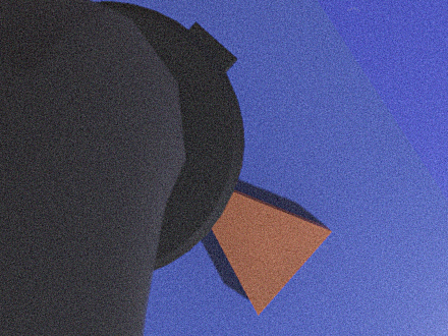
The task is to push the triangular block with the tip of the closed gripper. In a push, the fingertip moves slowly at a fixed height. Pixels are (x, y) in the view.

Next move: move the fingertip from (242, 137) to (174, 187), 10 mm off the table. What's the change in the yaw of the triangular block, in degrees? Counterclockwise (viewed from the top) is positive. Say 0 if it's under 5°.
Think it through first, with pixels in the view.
In the view, it goes mostly left.
The center of mass is at (256, 236).
The push's line passes above the center of mass.
Pushing left, above the center of mass, turns it counterclockwise.
Answer: 25
